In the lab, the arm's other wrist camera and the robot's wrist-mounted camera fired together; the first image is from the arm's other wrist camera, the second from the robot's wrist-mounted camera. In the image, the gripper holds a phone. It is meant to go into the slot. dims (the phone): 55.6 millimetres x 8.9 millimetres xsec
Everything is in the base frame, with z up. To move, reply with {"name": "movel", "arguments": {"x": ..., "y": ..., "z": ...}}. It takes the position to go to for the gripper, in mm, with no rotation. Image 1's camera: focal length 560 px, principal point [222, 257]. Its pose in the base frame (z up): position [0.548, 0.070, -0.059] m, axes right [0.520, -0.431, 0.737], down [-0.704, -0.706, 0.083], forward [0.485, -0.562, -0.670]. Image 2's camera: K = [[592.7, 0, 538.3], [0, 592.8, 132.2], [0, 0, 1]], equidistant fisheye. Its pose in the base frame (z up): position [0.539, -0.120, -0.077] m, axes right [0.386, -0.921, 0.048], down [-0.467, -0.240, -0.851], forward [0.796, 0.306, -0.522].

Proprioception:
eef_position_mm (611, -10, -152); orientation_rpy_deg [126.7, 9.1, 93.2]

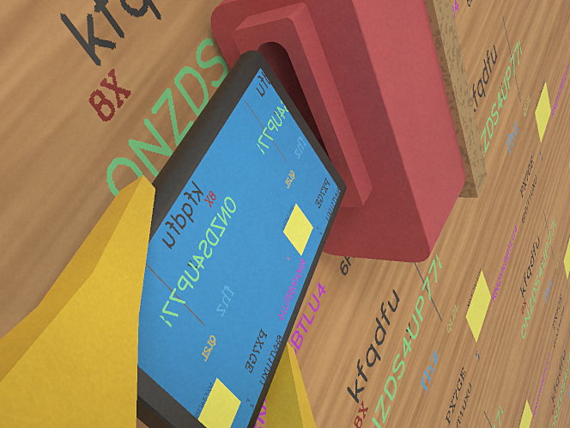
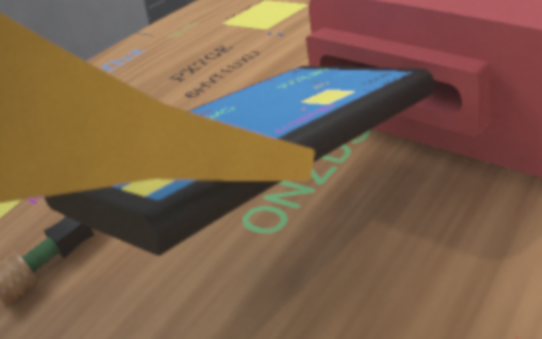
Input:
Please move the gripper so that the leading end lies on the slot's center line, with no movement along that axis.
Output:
{"name": "movel", "arguments": {"x": 611, "y": -14, "z": -156}}

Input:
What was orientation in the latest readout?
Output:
[126.7, 9.1, 93.2]

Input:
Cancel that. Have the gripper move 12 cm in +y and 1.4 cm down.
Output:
{"name": "movel", "arguments": {"x": 611, "y": 110, "z": -166}}
